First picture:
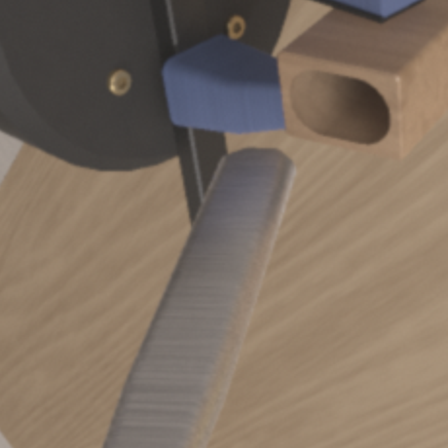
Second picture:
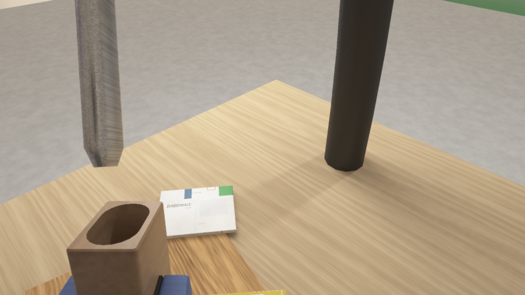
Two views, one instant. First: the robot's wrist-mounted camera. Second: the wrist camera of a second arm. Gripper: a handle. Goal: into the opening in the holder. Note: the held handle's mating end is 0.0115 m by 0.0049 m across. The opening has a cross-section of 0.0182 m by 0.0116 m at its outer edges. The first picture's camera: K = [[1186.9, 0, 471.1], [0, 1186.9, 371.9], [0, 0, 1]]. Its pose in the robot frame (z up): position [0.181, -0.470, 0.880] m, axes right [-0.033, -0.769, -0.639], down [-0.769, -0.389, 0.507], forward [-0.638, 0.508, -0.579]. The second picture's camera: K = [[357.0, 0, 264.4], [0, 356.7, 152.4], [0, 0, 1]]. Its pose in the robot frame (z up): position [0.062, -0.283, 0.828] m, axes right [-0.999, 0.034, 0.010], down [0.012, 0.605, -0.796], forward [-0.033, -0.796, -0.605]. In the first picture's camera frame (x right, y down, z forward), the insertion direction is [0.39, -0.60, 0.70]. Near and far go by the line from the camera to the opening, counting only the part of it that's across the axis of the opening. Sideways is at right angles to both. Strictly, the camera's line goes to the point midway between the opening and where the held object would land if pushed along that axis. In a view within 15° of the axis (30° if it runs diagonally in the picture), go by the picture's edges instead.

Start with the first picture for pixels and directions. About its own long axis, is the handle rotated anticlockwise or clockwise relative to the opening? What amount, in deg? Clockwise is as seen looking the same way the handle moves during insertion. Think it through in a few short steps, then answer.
Across its leading end, its midline runs from x=239, y=155 to x=284, y=157
Matched to the opening, that would run from x=239, y=155 to x=284, y=157
So it's rolled about 0°
Answer: 0°
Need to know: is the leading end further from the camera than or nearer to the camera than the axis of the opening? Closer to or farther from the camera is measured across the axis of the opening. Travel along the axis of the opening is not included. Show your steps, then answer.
The first picture: leading end at x=262, y=156, opening at x=339, y=107
The second picture: leading end at x=106, y=166, opening at x=119, y=222
Let g be the gap along the axis, d the offset away from the first picture's camera, and s the offset downward in the first picture
s ≈ -2.5 mm
In the first picture it looks 13.6 mm out along the axis: 0.64 g + 0.77 d + 0.01 s = 13.6
In the second picture it looks 11.9 mm out along the axis: 0.87 g - 0.46 d + 0.17 s = 11.9
Solving: g = 16.3 mm, d = 4.1 mm
Answer: Further
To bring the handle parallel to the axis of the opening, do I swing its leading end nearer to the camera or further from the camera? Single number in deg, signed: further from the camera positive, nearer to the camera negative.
-18
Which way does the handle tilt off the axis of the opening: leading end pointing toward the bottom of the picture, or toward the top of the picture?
Up
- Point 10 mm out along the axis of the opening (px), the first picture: x=308, y=136
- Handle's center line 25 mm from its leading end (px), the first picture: x=231, y=239
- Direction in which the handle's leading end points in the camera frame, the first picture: [0.03, -0.60, 0.80]
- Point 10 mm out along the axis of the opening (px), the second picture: x=113, y=184
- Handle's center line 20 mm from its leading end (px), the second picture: x=100, y=71
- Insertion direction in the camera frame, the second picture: [0.00, 0.94, 0.35]
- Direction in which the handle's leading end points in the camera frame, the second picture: [0.07, 1.00, -0.02]
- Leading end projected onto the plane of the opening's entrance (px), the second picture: x=117, y=233
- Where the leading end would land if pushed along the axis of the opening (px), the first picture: x=314, y=109
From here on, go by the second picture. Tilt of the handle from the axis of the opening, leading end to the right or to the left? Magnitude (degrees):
Left, 6°
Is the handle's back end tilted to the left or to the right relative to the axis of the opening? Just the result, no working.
Right
